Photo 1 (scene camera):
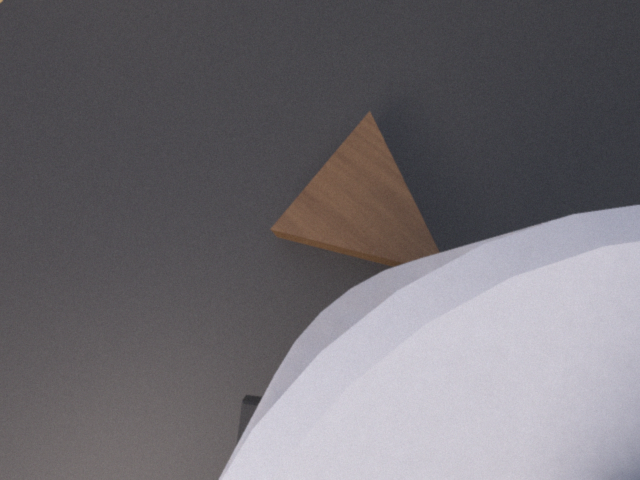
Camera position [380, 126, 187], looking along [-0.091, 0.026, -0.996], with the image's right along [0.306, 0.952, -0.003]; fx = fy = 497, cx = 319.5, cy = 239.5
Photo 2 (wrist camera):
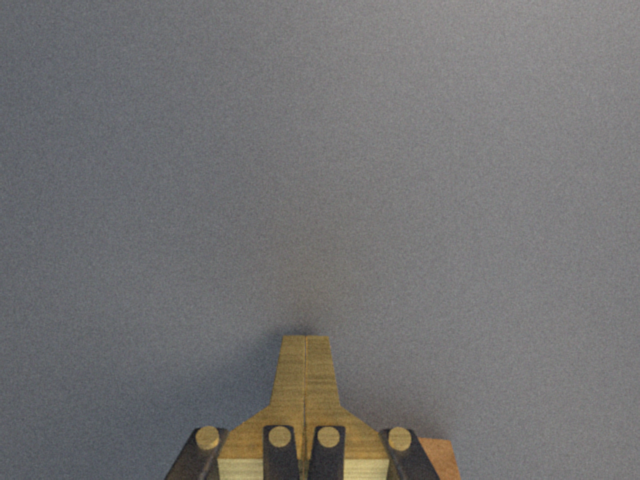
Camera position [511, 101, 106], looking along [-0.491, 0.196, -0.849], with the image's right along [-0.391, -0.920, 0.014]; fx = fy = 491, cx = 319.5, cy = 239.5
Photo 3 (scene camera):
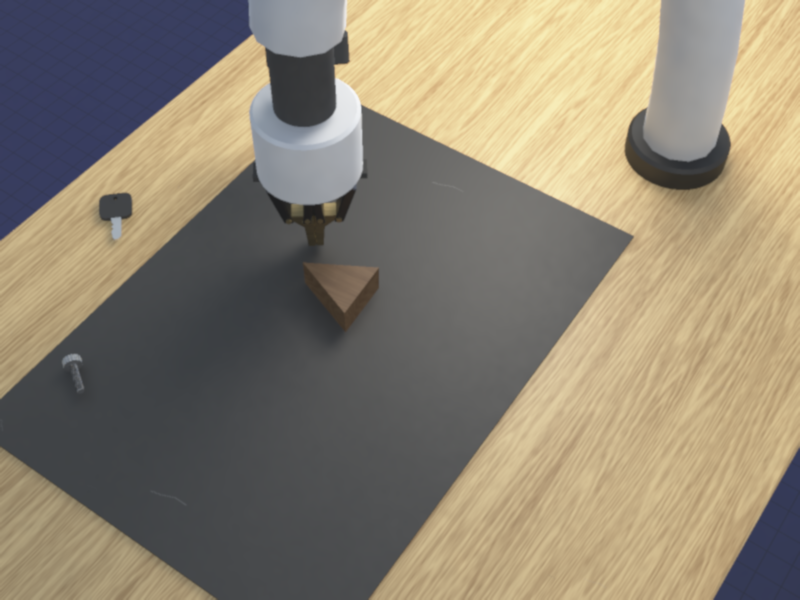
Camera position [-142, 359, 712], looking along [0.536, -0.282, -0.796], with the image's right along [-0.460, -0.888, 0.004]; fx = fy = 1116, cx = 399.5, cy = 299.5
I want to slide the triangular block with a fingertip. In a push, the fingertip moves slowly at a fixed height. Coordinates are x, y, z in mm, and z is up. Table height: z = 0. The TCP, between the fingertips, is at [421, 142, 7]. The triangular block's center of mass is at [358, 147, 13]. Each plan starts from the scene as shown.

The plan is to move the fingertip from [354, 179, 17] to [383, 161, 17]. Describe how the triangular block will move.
It slides, and turns clockwise by about 25° (seen from above).

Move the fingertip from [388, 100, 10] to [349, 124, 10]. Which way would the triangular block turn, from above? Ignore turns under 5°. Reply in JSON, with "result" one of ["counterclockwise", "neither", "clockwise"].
{"result": "clockwise"}

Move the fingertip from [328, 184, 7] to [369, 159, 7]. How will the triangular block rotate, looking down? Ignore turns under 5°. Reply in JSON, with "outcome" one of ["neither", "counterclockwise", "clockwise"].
{"outcome": "clockwise"}

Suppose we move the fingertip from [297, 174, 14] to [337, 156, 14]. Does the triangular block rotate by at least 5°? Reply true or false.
false

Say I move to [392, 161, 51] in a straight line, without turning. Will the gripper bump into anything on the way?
No.

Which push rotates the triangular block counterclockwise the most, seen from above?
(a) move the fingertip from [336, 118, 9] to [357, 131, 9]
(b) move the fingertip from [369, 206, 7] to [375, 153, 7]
(a)
